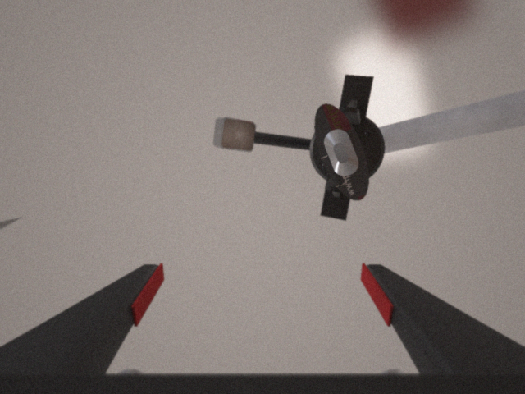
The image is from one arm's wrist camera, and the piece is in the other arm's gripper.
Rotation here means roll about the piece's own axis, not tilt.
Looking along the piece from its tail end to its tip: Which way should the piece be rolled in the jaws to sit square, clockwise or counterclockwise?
counterclockwise
